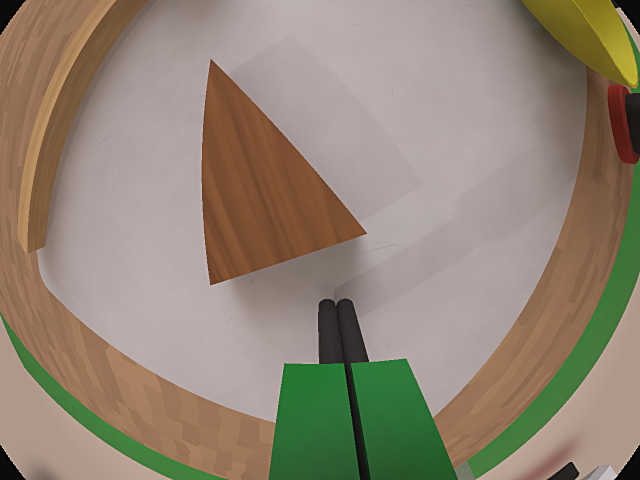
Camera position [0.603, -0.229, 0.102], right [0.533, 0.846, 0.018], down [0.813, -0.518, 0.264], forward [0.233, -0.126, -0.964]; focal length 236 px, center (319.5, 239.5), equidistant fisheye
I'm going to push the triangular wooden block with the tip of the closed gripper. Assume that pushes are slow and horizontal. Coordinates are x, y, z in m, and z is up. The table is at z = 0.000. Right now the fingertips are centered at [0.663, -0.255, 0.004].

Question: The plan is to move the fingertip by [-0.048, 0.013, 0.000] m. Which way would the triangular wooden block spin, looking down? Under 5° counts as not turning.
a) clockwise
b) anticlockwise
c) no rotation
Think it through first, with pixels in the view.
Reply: The push goes from [335, 314] to [301, 217].
In the view, it goes mostly up.
The center of mass is at [259, 188].
The push's line passes right of the center of mass.
Pushing up, right of the center of mass, turns it counterclockwise.
Answer: b
